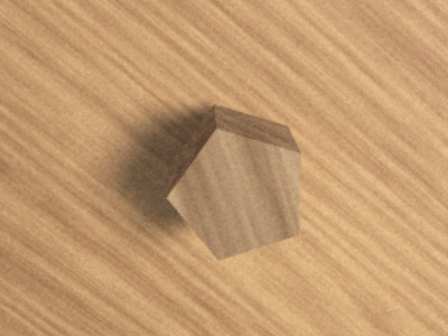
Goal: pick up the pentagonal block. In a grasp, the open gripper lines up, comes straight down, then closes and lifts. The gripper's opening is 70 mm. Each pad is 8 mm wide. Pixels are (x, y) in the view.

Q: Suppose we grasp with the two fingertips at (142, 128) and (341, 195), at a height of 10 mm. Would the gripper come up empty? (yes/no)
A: no
